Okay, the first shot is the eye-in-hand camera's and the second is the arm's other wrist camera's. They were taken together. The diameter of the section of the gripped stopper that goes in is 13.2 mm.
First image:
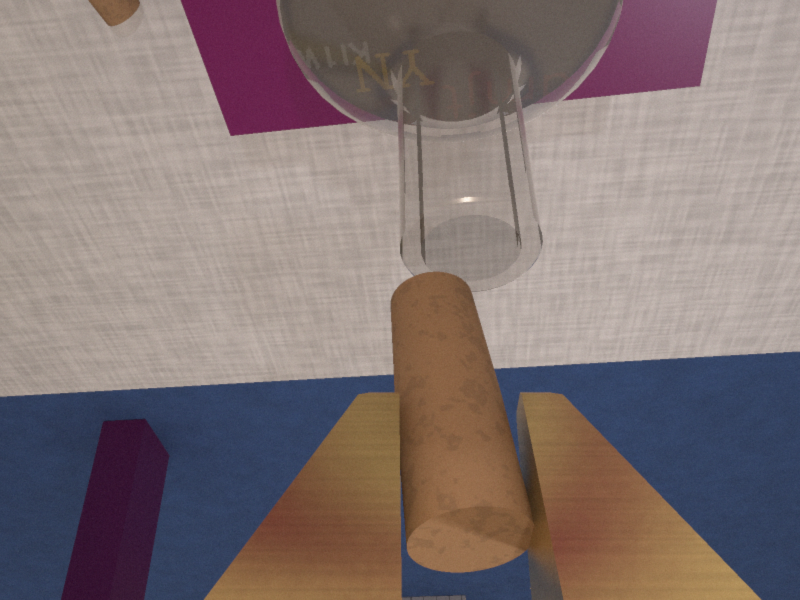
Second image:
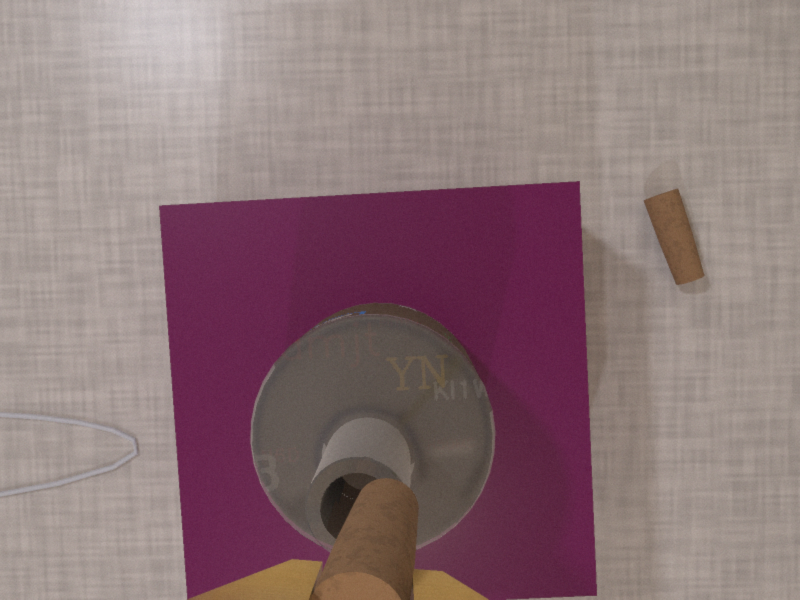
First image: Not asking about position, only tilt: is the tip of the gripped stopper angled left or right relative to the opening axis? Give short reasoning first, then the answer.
Tip at (431, 301)
30 mm back along its center line: (462, 489)
If it were straight, that would be at (440, 505)
The difference has a component of 23.7 px right
At about 8.74 px/mm, that's 23.7 / 8.74 = 2.7 mm
Its back end leans asin(2.7 / 30) = 5° that way, so its tip points left
=> left
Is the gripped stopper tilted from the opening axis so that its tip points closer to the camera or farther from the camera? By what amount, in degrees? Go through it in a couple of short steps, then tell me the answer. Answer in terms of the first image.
Tip at (431, 301)
30 mm back along its center line: (462, 489)
If it were straight, that would be at (440, 505)
The difference has a component of 12.8 px closer to the camera
At about 3.72 px/mm, that's 12.8 / 3.72 = 3.4 mm
Its back end leans asin(3.4 / 30) = 7° that way, so its tip points farther from the camera
=> farther, 7 deg
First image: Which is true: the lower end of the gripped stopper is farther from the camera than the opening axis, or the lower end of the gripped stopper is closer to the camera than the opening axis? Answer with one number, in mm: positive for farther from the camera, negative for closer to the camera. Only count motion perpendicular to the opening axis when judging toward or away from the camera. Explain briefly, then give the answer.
The first image: tip at (431, 301), opening at (471, 249)
The second image: tip at (387, 507), opening at (357, 509)
Let g be the gap along the axis, d the offset away from the first image's camera, and s the offset to the right in the first image
s ≈ -6.0 mm
In the first image it looks 6.7 mm out along the axis: 0.75 g + 0.66 d + 0.02 s = 6.7
In the second image it looks -1.4 mm out along the axis: 0.31 g - 0.93 d + 0.22 s = -1.4
Solving: g = 7.0 mm, d = 2.4 mm
=> +2.4
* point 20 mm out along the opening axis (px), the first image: (481, 369)
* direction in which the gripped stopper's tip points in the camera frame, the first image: [-0.08, -0.70, 0.70]
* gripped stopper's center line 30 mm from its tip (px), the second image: (363, 594)
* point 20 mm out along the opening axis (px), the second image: (349, 547)
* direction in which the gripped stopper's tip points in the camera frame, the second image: [0.11, -0.18, 0.98]
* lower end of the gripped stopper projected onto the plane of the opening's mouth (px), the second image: (388, 496)
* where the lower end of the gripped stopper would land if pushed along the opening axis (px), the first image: (429, 263)
